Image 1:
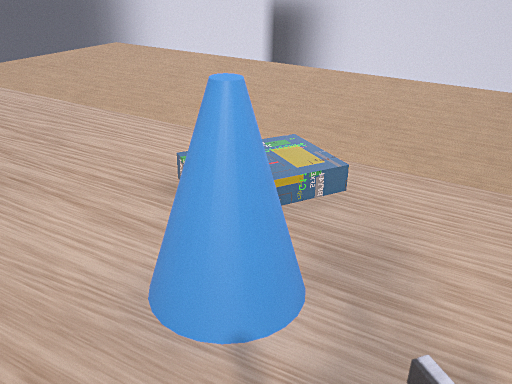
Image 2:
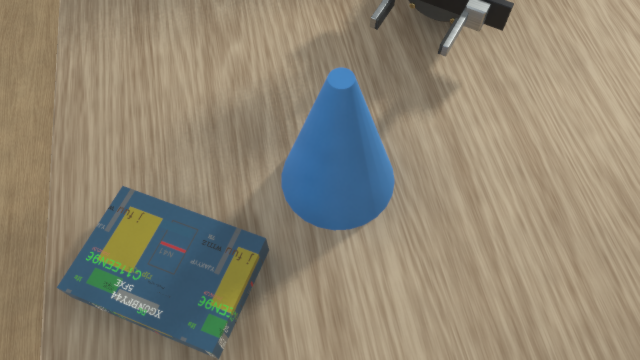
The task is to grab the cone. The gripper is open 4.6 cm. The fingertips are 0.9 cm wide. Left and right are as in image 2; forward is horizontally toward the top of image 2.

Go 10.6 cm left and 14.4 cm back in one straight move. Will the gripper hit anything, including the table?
Yes.
